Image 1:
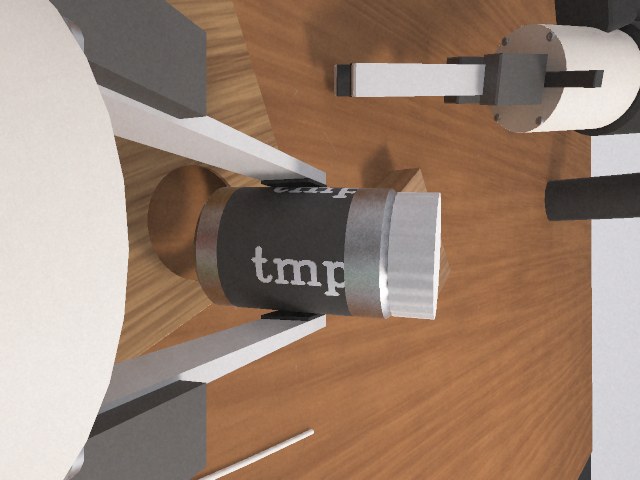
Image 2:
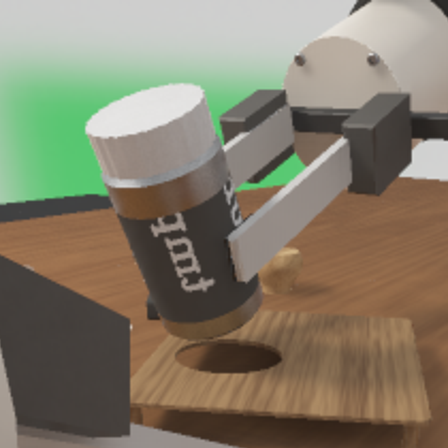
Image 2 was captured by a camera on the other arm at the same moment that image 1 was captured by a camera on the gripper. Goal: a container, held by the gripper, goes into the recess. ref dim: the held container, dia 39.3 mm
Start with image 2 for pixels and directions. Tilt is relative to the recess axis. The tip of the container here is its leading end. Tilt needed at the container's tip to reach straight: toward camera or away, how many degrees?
Toward, 17°

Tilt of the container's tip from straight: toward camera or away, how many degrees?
Away, 17°

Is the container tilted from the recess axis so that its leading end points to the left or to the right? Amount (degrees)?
right, 15°
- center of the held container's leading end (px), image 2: (213, 311)
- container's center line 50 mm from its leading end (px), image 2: (168, 178)
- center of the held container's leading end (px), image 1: (221, 246)
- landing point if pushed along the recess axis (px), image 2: (215, 349)
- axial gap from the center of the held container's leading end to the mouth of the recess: 14.7 mm
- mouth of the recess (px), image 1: (199, 222)
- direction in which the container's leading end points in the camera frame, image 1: [-0.96, -0.04, 0.27]
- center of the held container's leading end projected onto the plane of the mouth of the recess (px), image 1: (194, 246)
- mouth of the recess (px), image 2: (229, 355)

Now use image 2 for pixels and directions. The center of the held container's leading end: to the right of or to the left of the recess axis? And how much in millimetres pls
left, 5.3 mm

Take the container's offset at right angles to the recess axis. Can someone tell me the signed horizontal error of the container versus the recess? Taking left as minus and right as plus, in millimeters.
-5.3 mm
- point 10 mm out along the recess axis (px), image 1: (217, 221)

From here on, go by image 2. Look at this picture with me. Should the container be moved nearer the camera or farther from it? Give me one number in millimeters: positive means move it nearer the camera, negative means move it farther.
+6.8 mm

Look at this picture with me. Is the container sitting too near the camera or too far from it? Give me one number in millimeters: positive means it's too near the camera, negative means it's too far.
-6.8 mm
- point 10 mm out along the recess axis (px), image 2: (228, 329)
